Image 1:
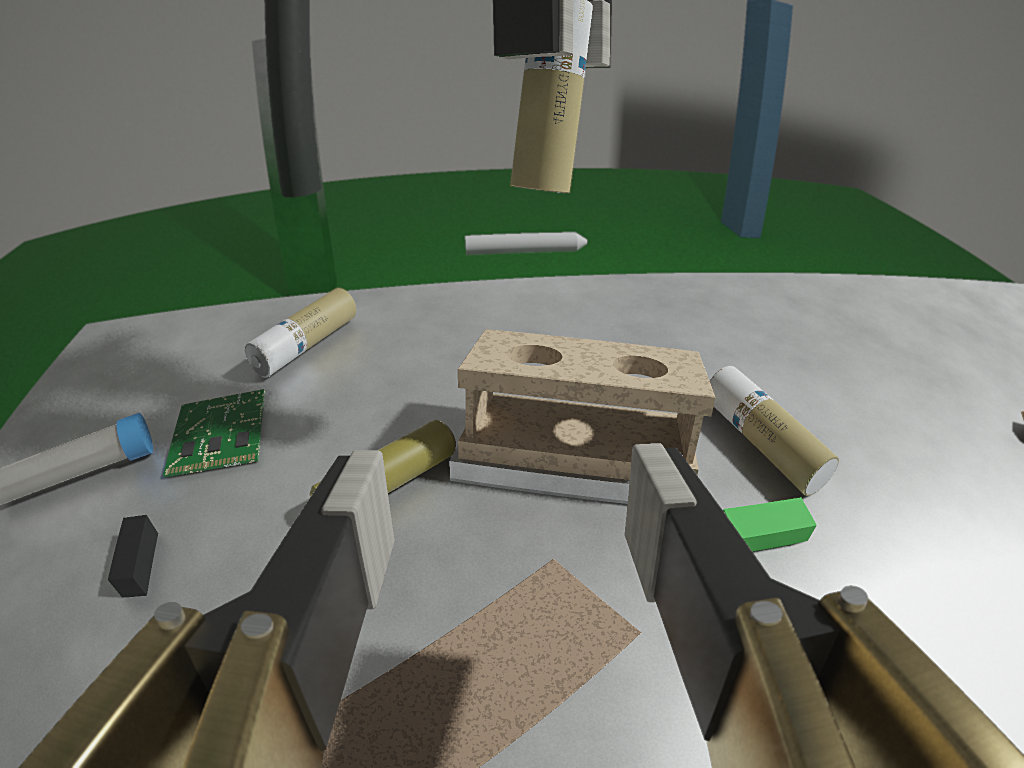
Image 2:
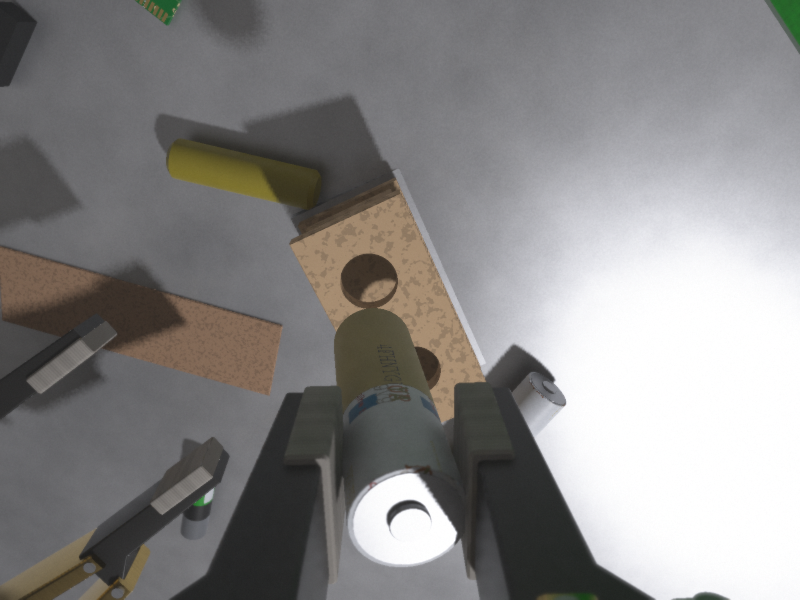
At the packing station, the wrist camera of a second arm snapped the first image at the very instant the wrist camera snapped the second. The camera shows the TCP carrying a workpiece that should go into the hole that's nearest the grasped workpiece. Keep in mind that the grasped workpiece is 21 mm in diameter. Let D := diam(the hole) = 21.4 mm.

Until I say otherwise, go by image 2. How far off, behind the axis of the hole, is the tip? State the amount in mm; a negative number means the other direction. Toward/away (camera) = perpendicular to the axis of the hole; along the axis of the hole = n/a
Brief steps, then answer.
Image 2: tip at [372, 343], hole at [369, 281]
Image 1: tip at [539, 189], hole at [534, 354]
Let g be the gap along the axis, d the offset away from image 2's camera, and s the offset to the right in image 2
s ≈ 0.6 mm
In image 2 it looks 16.8 mm out along the axis: 0.3 g + 0.95 d = 16.8
In image 1 it looks 58.6 mm out along the axis: 0.93 g - 0.19 d + 0.32 s = 58.6
Solving: g = 62.4 mm, d = -2.0 mm
Answer: -2.0
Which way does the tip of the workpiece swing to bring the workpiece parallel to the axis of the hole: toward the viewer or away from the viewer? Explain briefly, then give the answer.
Tip at [372, 343]
50 mm back along its center line: [394, 450]
If it were straight, that would be at [374, 443]
The difference has a component of 7.9 px away from the viewer
At about 4.38 px/mm, that's 7.9 / 4.38 = 1.8 mm
Its back end leans asin(1.8 / 50) = 2° that way, so its tip points toward the viewer
Answer: Away
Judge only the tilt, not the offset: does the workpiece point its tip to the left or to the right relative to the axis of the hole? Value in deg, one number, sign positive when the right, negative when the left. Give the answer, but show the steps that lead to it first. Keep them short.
Tip at [372, 343]
50 mm back along its center line: [394, 450]
If it were straight, that would be at [374, 443]
The difference has a component of 20.0 px to the right
At about 5.09 px/mm, that's 20.0 / 5.09 = 3.9 mm
Its back end leans asin(3.9 / 50) = 4° that way, so its tip points to the left
Answer: -4
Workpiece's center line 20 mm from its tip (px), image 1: [546, 134]
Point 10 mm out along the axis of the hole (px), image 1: [536, 330]
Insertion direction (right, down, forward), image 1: [-0.04, 0.90, 0.42]
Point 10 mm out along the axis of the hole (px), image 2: [369, 290]
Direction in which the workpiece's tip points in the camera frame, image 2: [-0.14, -0.38, 0.92]
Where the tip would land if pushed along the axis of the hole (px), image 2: [370, 276]
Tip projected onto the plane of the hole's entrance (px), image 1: [531, 353]
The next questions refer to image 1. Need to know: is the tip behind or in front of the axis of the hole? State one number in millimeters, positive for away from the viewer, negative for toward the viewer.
1.6
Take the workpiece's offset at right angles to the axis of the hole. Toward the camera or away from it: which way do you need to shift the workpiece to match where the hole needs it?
Toward
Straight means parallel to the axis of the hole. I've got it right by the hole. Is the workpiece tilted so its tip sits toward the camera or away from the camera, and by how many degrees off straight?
Tip toward the camera, 3°
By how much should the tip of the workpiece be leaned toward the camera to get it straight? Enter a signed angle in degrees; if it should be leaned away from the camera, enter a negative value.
-3°
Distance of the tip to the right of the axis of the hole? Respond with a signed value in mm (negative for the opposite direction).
-1.4
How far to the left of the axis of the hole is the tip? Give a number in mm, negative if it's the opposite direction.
1.4
